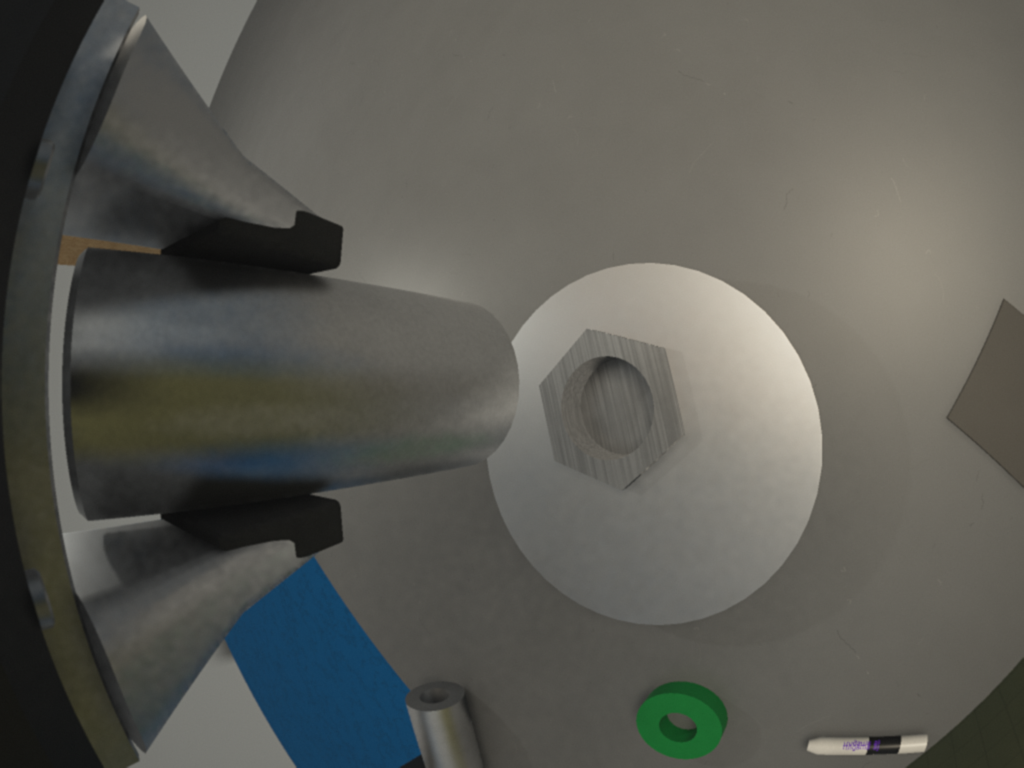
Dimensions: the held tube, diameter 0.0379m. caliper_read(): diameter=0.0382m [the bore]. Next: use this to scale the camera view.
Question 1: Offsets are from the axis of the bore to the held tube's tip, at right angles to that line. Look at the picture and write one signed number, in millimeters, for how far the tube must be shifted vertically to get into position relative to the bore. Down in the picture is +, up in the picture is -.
+8.8 mm
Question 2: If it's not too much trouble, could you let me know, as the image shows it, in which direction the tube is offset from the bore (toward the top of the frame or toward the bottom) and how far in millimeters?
Toward the top of the frame, 8.8 mm
